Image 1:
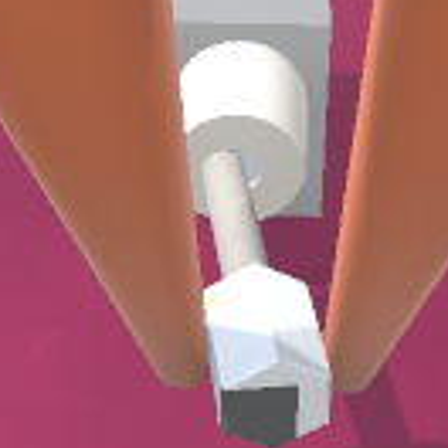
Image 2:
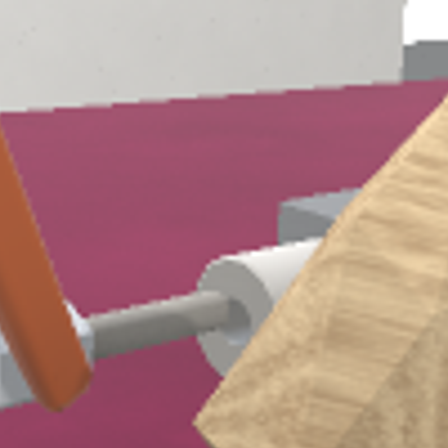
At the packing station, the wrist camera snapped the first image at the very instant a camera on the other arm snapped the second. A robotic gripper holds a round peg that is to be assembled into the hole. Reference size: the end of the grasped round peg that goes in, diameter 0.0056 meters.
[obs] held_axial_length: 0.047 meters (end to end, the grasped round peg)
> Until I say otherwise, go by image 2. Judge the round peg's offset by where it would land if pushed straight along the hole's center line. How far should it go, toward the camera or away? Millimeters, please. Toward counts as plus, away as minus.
+1.0 mm

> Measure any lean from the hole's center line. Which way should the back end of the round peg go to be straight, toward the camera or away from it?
Away from the camera, by 9.4°.

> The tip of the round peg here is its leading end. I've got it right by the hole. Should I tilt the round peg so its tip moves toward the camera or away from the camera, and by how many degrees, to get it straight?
Tip toward the camera, 9.4°

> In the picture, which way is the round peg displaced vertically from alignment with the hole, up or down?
Up

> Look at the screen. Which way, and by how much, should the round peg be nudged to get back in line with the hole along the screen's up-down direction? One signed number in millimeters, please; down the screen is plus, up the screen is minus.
+2.3 mm
